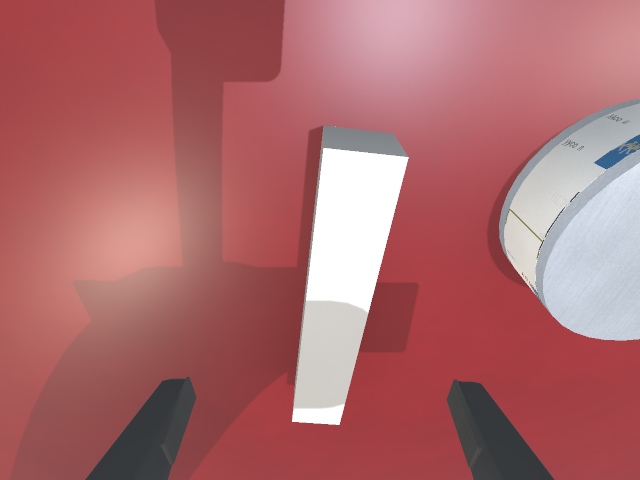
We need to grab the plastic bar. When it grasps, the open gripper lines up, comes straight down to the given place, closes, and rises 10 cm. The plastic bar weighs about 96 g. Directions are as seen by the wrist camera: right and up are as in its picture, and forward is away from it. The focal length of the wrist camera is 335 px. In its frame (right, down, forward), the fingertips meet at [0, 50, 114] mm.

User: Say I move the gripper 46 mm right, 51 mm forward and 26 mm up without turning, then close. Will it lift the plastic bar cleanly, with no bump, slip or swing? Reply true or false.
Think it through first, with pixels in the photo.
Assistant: Open fingertips: [325, 289] and [502, 290]
Their height above the table: 1 mm
Way in: a finger hits the plastic bar at [325, 319].
Answer: false

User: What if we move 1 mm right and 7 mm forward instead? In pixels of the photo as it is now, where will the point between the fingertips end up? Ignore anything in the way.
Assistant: [322, 380]

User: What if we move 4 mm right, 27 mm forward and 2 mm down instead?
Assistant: [330, 363]

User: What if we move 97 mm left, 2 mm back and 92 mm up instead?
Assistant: [30, 115]

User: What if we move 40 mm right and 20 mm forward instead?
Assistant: [420, 366]
